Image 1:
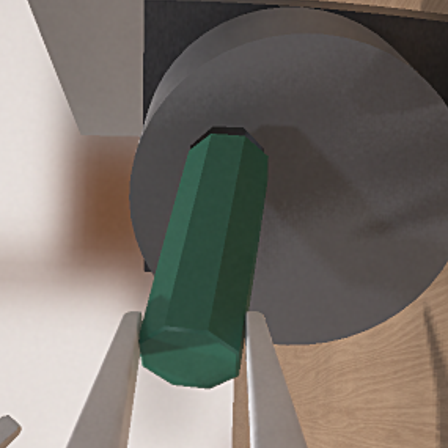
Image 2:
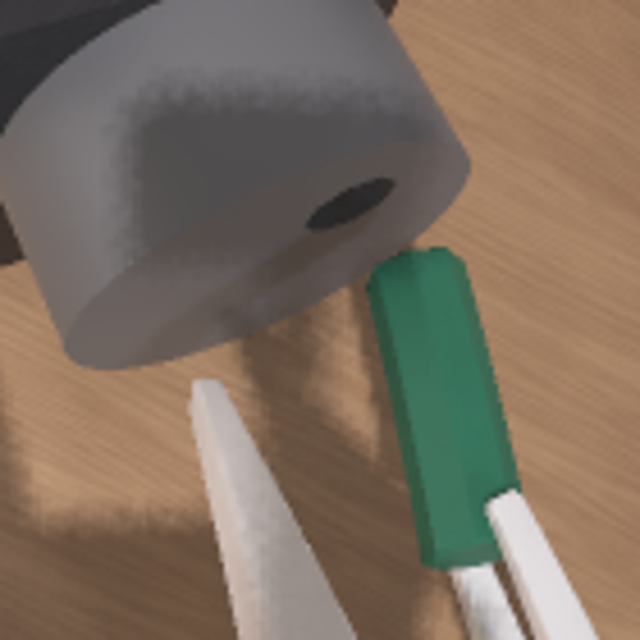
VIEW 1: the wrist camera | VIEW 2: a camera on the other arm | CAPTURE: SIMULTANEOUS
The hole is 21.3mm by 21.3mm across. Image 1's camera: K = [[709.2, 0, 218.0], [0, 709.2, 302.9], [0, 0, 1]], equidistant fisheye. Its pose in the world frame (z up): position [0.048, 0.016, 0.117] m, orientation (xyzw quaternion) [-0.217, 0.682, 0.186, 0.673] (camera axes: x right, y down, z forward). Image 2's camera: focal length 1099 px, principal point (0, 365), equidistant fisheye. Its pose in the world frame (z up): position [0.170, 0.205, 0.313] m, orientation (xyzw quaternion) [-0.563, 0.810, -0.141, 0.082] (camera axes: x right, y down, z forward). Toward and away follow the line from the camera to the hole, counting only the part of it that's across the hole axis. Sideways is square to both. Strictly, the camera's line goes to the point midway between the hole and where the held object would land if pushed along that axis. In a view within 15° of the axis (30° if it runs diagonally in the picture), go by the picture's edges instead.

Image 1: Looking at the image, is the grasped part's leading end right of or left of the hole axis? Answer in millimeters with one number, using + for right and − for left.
0.6
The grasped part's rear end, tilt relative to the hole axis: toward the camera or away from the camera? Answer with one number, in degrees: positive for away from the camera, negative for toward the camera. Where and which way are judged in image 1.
17
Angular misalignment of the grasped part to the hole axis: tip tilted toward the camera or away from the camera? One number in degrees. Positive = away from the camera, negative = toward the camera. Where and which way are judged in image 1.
-17
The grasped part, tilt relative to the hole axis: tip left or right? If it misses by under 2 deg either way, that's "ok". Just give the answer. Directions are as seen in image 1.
Right
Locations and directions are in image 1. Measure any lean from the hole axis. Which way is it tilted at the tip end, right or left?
right
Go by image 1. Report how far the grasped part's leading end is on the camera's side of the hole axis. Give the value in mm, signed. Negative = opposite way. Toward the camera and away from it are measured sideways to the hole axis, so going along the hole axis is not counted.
6.5
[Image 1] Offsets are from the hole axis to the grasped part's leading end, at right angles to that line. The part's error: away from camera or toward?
Toward the camera.
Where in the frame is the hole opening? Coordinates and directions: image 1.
(226, 161)
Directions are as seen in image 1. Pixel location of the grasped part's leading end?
(228, 164)
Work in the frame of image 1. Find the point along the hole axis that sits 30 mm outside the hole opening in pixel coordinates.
(227, 205)
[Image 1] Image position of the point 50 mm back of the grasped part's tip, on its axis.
(198, 312)
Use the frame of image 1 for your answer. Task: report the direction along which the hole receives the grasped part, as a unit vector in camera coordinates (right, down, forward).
[0.00, -0.55, 0.84]
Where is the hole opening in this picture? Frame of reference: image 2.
(351, 205)
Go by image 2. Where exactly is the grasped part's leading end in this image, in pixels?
(414, 272)
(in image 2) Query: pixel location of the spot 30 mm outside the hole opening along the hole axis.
(413, 327)
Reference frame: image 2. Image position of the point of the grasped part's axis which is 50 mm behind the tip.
(465, 492)
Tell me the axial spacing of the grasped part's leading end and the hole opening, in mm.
18.9 mm
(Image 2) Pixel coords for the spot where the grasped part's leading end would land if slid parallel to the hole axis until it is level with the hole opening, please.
(375, 197)
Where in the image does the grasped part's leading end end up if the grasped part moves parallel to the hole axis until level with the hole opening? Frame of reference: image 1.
(228, 140)
